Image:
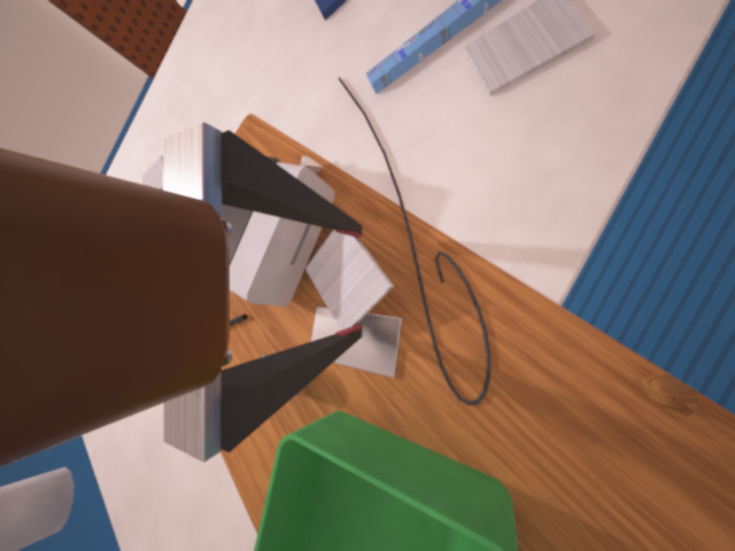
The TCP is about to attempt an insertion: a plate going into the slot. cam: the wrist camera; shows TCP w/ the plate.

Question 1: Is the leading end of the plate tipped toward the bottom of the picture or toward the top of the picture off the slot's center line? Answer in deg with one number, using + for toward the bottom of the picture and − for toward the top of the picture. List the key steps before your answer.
Leading end at (324, 245)
50 mm back along its center line: (356, 295)
If it were straight, that would be at (378, 265)
The difference has a component of 35.7 px toward the bottom of the picture
At about 1.46 px/mm, that's 35.7 / 1.46 = 24.5 mm
Its back end leans asin(24.5 / 50) = 29° that way, so its leading end points toward the top of the picture
Answer: -29
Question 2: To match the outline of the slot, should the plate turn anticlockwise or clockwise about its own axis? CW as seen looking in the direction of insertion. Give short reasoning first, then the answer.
Across its leading end, its midline runs from (307, 268) to (342, 219)
Matched to the slot, that would run from (301, 267) to (348, 222)
So it's rolled about 14° anticlockwise
Answer: clockwise
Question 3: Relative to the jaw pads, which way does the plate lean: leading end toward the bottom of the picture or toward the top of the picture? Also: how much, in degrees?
up, 47°
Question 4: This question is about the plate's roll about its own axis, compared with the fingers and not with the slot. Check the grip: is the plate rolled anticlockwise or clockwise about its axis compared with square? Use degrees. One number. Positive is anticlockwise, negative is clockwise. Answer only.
-3
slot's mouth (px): (304, 235)
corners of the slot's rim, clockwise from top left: (315, 204), (318, 206), (293, 265), (290, 264)
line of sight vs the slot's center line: 46°
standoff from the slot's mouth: 21.7 mm
